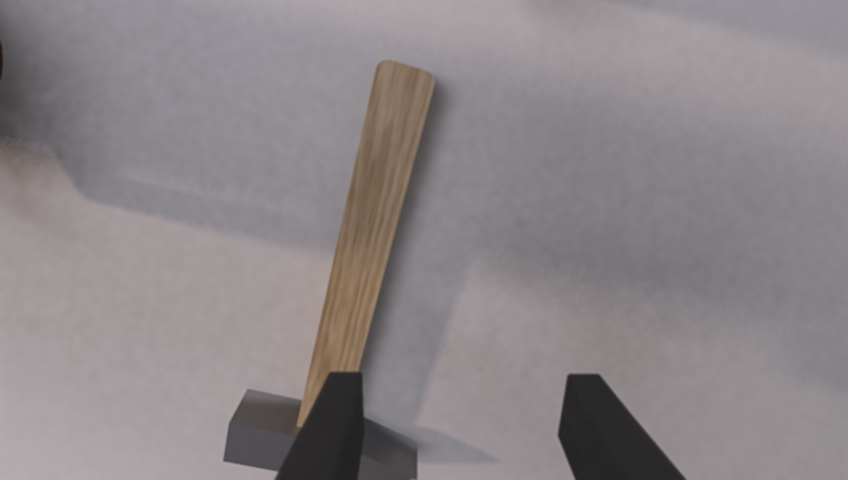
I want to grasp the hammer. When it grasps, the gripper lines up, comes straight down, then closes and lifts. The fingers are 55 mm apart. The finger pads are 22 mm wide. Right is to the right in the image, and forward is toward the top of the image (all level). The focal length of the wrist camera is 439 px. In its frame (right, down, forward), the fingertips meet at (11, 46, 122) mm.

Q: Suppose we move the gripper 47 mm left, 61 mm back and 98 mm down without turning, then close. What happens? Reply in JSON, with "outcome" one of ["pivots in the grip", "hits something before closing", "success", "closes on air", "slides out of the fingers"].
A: {"outcome": "success"}
